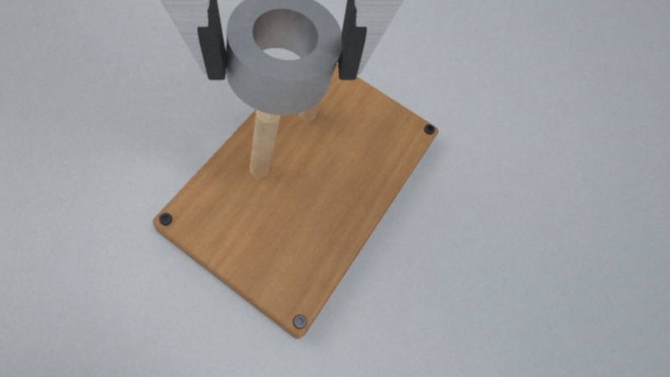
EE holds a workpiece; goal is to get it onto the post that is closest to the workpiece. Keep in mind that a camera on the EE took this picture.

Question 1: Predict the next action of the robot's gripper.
It's lined up and straight, so push it straight on.
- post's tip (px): [268, 112]
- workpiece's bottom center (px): [278, 71]
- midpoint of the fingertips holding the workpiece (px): [282, 68]
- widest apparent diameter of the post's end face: 25 px
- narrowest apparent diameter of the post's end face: 21 px
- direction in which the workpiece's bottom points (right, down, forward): [-0.13, 0.43, 0.89]
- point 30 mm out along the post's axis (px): [275, 68]
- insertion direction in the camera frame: [-0.12, 0.43, 0.90]
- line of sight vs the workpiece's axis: 39°
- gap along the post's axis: 29 mm
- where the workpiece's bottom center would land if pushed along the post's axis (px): [271, 113]
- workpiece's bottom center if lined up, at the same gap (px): [275, 70]
